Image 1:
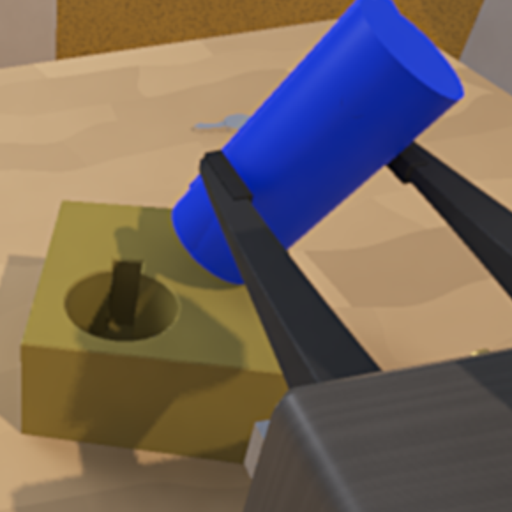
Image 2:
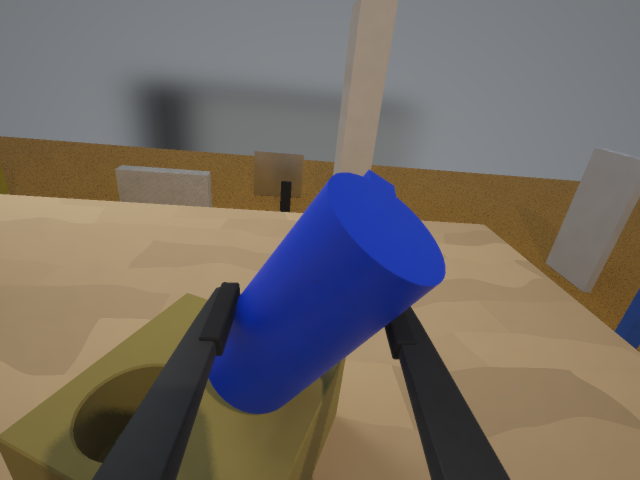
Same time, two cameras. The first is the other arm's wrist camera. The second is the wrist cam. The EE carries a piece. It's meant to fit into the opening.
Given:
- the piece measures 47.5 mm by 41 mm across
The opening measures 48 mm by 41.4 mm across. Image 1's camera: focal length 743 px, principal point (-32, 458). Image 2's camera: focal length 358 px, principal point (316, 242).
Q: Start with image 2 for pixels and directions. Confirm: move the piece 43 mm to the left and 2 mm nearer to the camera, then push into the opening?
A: No. Swing the piece's back end 22 deg to the left and 22 deg further from the camera, pivoting on its tip. Twist it 21 deg clockwise, as seen from its back end. Then make that move, and guide it straight in.
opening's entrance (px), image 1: (121, 303)
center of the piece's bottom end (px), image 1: (215, 240)
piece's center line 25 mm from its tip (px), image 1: (265, 191)
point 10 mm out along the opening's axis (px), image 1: (124, 280)
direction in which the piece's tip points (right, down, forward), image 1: [-0.44, 0.46, 0.77]
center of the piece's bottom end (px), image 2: (254, 360)
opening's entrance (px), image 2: (139, 406)
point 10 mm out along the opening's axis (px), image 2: (136, 387)
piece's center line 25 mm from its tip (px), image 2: (285, 329)
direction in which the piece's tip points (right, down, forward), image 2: [-0.54, 0.64, 0.55]
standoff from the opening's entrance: 11 mm
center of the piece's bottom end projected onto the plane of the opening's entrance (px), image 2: (253, 380)
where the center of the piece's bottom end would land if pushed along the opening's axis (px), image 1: (210, 264)

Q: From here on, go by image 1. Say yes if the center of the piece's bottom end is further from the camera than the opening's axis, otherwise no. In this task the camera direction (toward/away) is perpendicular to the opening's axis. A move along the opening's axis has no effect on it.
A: yes

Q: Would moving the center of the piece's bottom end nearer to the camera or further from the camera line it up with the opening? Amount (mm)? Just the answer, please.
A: 30 mm nearer
